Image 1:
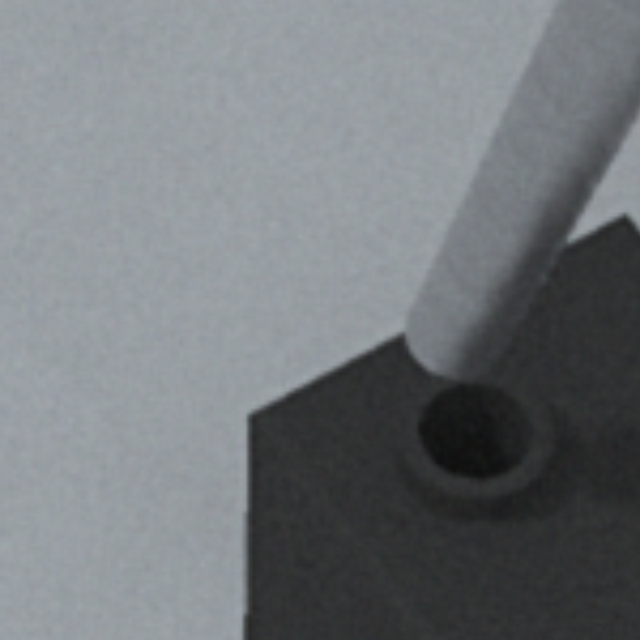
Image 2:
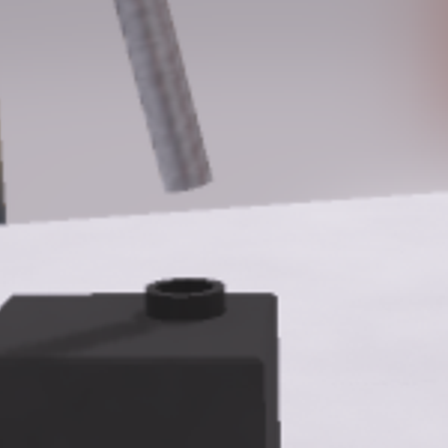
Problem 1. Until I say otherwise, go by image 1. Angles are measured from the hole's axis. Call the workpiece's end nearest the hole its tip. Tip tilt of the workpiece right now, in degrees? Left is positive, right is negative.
+9°

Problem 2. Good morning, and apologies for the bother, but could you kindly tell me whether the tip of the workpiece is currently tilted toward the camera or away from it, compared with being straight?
Away

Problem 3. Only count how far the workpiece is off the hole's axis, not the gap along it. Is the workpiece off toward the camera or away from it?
toward

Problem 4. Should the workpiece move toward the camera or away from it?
away

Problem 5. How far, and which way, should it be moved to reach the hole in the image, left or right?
3 mm right

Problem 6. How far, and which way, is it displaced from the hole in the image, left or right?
3 mm left
